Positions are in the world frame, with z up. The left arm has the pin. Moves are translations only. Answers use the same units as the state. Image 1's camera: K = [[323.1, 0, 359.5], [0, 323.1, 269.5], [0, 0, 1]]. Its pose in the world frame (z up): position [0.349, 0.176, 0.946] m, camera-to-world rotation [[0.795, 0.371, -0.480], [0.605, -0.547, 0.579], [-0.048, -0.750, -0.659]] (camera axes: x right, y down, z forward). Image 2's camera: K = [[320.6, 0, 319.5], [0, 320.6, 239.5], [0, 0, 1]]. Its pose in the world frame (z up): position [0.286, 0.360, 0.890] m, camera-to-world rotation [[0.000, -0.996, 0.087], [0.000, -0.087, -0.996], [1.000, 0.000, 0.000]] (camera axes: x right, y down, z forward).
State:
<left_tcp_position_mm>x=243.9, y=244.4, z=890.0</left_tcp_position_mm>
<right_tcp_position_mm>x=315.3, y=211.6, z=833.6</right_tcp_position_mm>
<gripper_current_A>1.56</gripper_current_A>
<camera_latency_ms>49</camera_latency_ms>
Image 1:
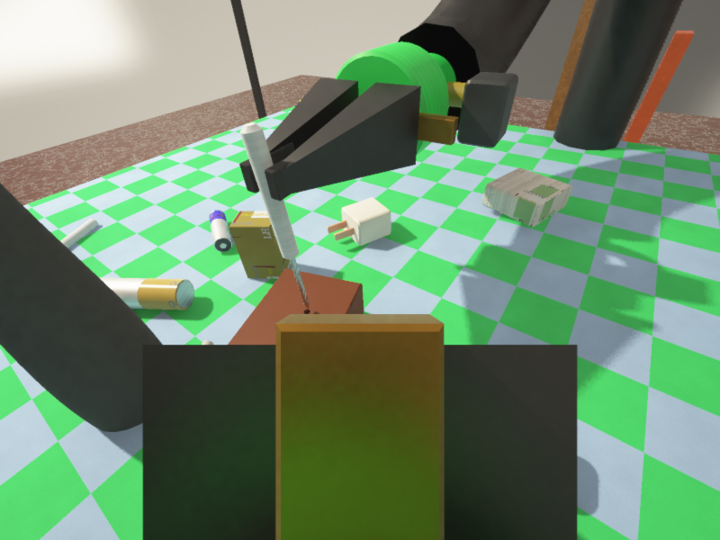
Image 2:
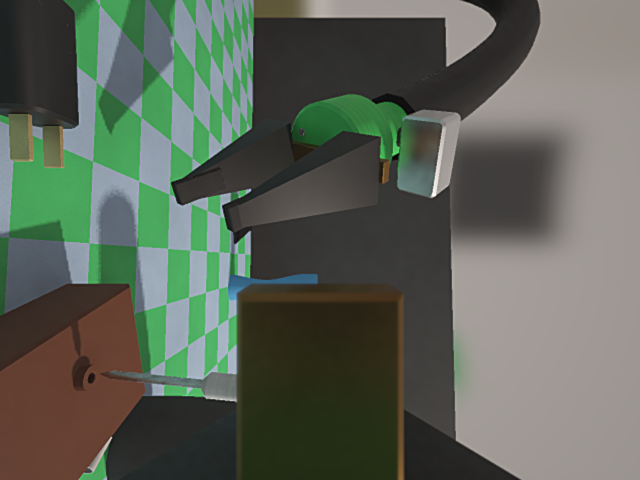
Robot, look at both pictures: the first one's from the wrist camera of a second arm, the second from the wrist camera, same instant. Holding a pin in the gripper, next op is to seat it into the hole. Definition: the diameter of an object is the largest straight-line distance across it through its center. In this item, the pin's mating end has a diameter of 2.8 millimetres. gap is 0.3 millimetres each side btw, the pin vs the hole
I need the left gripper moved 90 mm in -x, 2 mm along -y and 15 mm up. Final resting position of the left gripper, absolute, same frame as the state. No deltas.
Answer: x=153.9, y=242.4, z=905.0
